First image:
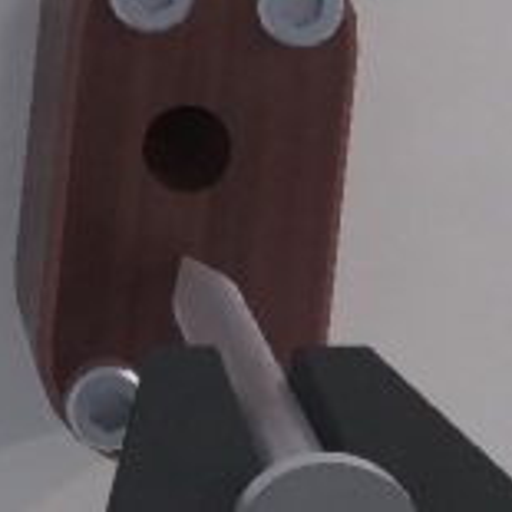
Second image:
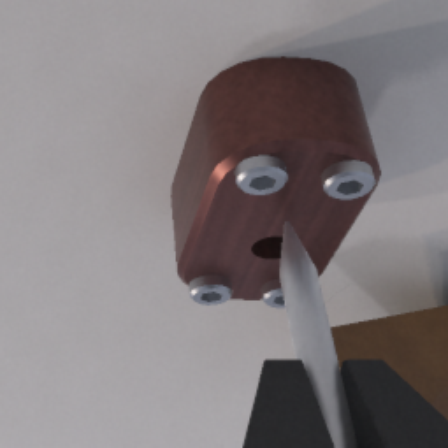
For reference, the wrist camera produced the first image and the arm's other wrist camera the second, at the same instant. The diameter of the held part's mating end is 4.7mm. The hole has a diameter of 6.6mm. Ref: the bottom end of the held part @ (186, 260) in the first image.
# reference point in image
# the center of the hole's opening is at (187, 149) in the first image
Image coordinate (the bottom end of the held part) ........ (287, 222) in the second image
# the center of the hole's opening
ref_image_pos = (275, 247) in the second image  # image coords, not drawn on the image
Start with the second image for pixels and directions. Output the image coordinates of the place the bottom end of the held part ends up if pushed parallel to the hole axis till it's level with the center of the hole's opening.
(286, 218)

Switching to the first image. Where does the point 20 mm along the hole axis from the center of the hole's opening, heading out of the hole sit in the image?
(261, 258)

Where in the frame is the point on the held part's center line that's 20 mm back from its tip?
(253, 400)

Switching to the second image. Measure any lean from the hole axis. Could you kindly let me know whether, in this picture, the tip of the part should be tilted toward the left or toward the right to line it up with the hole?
The tip should be tilted toward the right.

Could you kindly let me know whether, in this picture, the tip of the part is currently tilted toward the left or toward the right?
The tip is tilted toward the left.

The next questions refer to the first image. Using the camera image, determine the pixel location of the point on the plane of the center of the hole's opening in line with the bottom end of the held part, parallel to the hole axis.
(183, 256)

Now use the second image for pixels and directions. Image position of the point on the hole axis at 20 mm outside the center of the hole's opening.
(300, 398)

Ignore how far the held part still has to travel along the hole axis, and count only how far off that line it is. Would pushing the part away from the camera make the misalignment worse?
No

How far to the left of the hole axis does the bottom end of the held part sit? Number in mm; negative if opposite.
-2.1

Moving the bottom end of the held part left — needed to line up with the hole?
Yes

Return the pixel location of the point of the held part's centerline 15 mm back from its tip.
(311, 334)
